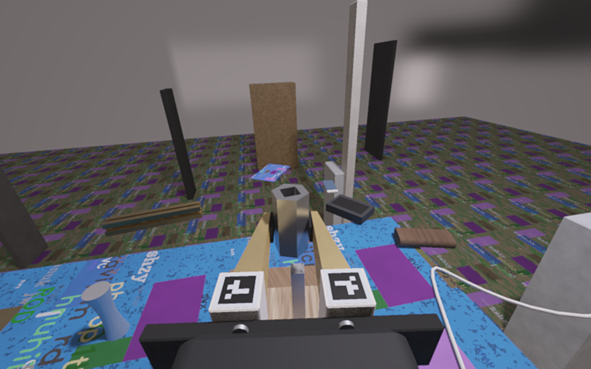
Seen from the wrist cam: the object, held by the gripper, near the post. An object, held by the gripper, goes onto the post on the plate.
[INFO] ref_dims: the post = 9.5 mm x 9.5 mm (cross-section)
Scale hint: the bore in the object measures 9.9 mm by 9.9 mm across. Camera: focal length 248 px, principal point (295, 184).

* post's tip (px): (297, 266)
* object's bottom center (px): (291, 247)
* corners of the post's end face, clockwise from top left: (291, 262), (302, 261), (303, 270), (291, 270)
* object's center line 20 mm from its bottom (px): (290, 221)
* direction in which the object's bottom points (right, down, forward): [0.01, 0.89, 0.46]
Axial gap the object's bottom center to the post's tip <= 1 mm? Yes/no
no
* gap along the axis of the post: 18.9 mm
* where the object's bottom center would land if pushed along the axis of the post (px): (292, 269)
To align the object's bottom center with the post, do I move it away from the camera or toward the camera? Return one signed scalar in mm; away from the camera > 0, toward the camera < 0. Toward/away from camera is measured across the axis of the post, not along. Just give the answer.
2.3
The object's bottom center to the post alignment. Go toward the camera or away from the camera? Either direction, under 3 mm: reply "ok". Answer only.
ok
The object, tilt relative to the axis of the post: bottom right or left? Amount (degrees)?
left, 1.3°
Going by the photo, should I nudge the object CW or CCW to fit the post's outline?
Nudge it 17.9° CW.
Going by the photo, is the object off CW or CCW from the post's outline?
It's off 17.9° CCW.
